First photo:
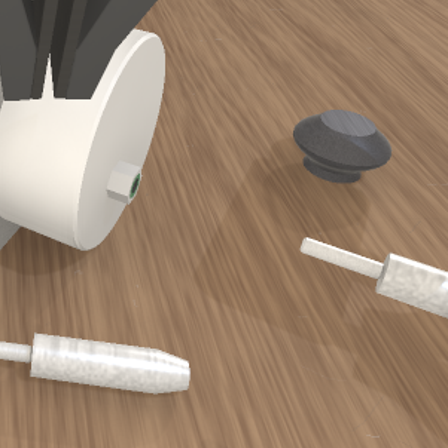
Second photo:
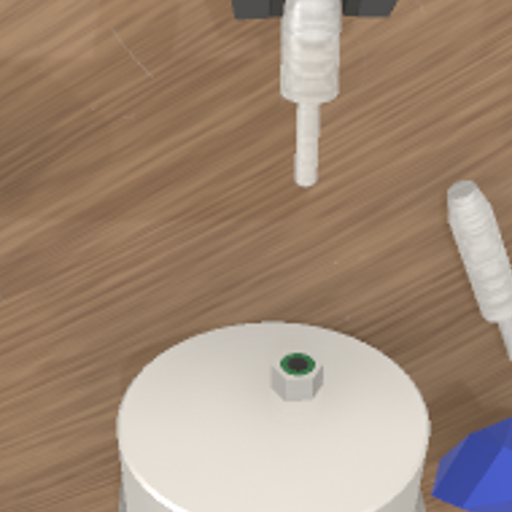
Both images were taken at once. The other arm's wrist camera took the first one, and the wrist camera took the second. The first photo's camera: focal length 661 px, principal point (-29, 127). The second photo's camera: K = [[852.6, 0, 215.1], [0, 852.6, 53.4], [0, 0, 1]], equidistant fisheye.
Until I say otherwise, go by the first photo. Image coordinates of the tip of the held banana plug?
(301, 244)

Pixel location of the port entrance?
(134, 186)

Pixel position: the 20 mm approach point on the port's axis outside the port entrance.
(206, 211)

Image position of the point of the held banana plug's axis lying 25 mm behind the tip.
(416, 284)

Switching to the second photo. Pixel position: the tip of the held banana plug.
(305, 183)

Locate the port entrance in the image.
(297, 364)

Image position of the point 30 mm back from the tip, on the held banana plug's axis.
(310, 27)

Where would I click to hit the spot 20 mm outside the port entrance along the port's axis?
(301, 287)

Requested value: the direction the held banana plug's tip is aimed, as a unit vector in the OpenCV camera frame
[0.01, 0.94, 0.34]

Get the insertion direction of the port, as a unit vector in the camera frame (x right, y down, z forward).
[0.02, 0.94, 0.34]

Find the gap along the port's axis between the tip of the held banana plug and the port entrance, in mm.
44 mm

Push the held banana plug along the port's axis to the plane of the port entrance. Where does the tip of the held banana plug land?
(298, 364)

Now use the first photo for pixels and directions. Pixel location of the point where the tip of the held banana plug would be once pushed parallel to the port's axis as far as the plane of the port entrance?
(134, 186)

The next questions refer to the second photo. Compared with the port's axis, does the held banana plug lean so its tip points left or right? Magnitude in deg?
0°

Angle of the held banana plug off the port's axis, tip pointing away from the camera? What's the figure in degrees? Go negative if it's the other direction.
0
